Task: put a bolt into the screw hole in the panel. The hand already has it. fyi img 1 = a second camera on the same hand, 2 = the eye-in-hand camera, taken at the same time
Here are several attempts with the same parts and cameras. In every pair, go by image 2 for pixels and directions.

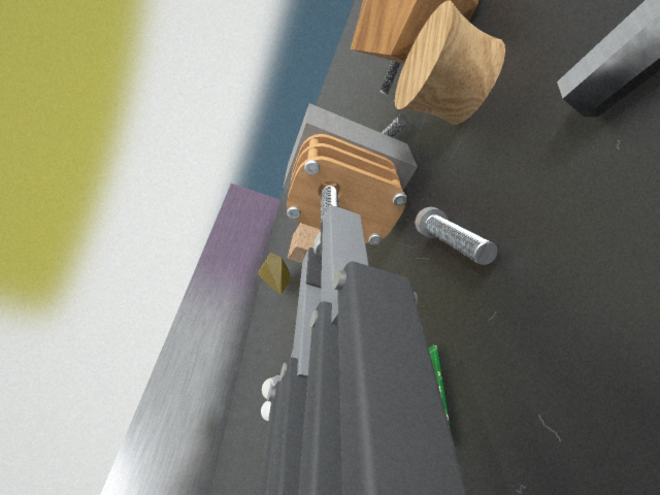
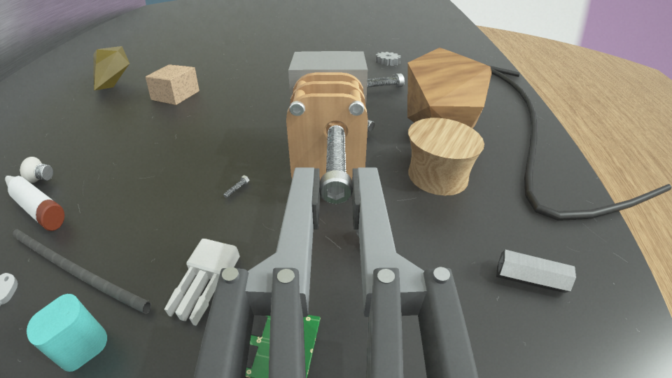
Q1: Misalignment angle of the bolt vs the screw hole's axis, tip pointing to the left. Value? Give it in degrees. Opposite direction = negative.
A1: 0
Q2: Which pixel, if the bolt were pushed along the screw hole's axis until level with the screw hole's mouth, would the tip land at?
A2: (336, 131)

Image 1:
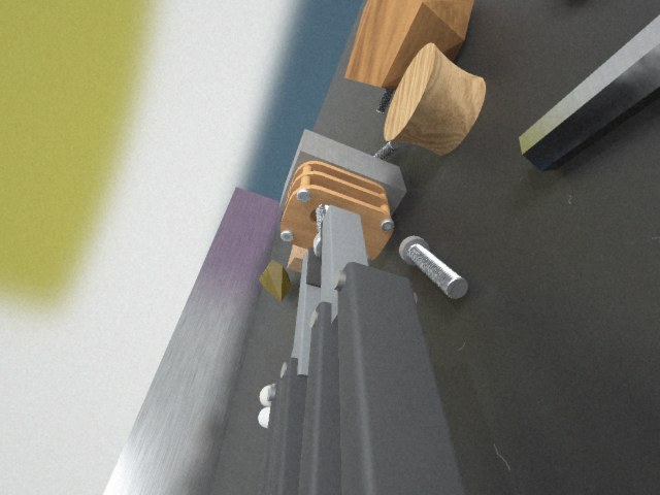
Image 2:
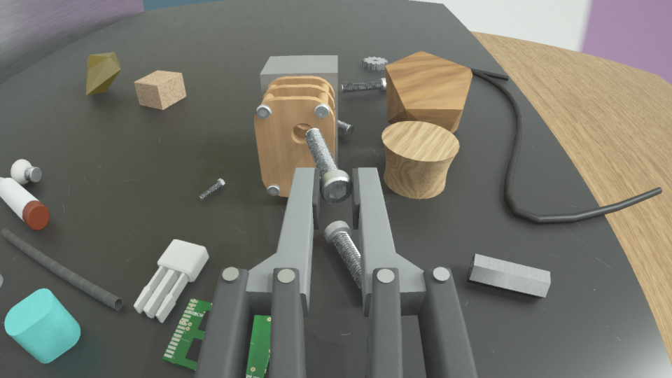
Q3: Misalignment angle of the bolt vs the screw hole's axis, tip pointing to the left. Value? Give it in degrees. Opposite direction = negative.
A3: 15
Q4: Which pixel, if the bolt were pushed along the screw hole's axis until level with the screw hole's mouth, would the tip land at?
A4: (313, 133)
